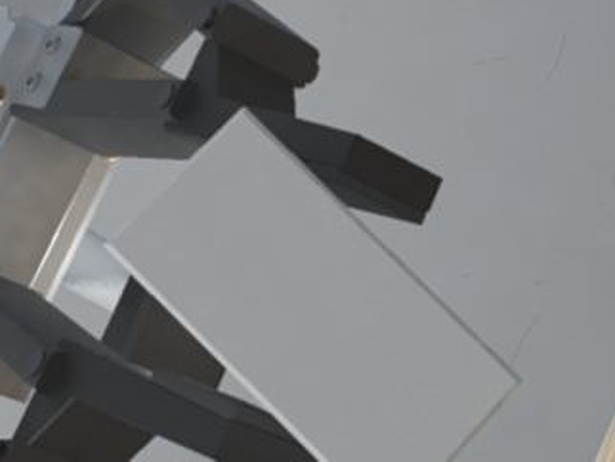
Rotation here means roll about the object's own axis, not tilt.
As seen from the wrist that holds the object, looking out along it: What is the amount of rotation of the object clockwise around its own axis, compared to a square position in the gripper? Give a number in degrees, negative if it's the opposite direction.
-21
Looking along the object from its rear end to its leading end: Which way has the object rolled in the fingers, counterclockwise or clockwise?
counterclockwise
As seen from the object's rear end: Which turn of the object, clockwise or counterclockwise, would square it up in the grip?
clockwise
